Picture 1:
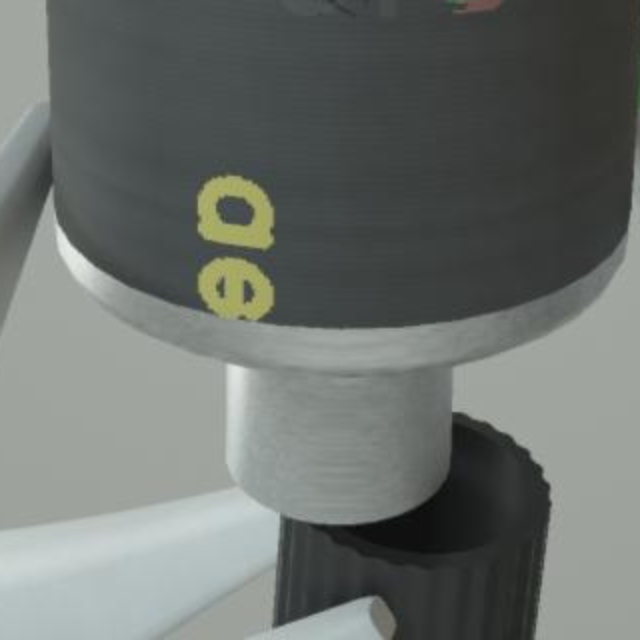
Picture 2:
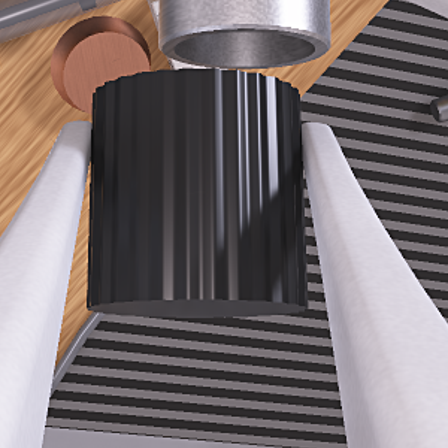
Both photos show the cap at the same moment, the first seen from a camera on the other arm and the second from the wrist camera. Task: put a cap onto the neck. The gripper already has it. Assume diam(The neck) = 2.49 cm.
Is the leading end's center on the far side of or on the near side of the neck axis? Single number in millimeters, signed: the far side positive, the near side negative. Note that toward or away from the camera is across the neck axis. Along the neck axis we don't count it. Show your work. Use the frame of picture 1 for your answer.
Picture 1: leading end at [417, 479], neck at [338, 456]
Picture 2: leading end at [196, 97], neck at [244, 50]
Let g be the gap along the axis, d the offset away from picture 1's camera, and s the offset to the right in picture 1
s ≈ 9.0 mm
In picture 1 it looks 2.3 mm out along the axis: 0.83 g - 0.56 d + 0.02 s = 2.3
In picture 2 it looks -7.2 mm across the axis (right is positive): -0.94 d - 0.34 s = -7.2
Solving: g = 5.5 mm, d = 4.4 mm
Final answer: 4.4
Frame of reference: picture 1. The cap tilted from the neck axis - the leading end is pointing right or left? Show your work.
Leading end at [417, 479]
20 mm back along its center line: [402, 625]
If it were straight, that would be at [413, 627]
The difference has a component of 10.3 px left
At about 8.44 px/mm, that's 10.3 / 8.44 = 1.2 mm
Its back end leans asin(1.2 / 20) = 3° that way, so its leading end points right
Final answer: Right
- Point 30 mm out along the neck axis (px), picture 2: [245, 263]
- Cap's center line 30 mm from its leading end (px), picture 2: [197, 304]
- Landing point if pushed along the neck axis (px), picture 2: [196, 61]
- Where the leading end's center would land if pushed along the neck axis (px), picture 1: [418, 436]
